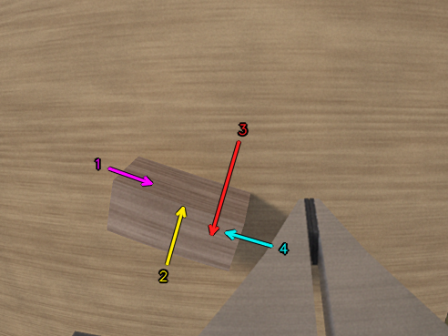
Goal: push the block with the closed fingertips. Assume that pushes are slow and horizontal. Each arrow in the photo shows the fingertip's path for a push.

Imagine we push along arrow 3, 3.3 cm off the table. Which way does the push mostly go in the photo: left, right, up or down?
down

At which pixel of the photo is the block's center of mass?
[180, 211]

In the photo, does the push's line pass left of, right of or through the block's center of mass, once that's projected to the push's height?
Right of it

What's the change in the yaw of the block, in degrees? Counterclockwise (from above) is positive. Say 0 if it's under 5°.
-34
